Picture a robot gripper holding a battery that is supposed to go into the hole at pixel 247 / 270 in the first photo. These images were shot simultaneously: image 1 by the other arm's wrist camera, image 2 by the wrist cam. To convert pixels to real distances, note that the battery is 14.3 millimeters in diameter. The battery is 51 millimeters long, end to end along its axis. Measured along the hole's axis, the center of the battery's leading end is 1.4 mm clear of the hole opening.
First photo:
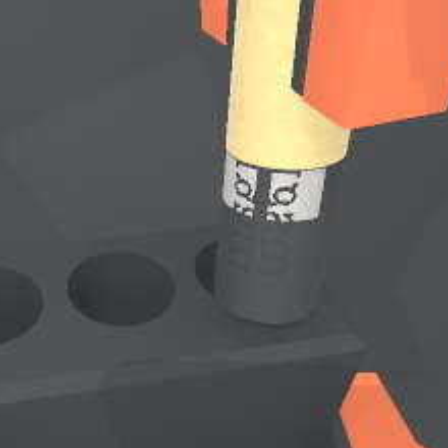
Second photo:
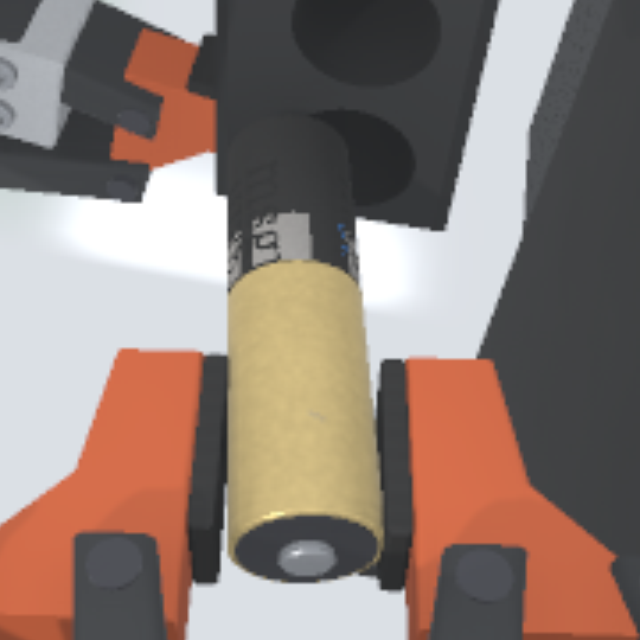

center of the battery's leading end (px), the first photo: (265, 296)
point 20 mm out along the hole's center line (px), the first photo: (275, 155)
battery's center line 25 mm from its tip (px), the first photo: (288, 122)
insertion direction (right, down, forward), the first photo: [0.00, 0.70, 0.71]
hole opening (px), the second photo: (348, 159)
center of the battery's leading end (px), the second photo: (287, 157)
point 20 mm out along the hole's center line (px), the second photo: (322, 289)
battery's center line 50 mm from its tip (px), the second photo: (306, 551)
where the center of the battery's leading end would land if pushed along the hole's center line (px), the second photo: (289, 149)
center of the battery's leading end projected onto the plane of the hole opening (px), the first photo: (263, 303)
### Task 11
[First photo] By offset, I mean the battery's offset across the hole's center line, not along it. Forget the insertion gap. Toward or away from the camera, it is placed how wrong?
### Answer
Too much toward the camera
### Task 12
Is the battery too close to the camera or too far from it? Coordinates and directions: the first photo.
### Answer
Too close
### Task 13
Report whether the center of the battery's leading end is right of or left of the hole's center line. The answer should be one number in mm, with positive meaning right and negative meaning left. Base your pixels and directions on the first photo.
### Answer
3
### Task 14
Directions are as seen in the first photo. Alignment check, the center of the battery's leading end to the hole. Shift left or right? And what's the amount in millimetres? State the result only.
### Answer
left, 3 mm
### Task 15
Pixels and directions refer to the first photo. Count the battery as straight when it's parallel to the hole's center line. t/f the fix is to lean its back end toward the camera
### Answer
true
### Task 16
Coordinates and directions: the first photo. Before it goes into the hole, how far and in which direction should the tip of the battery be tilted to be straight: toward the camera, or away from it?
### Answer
10° away from the camera
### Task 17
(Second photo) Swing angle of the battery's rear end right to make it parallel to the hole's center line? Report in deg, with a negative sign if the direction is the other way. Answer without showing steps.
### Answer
-12
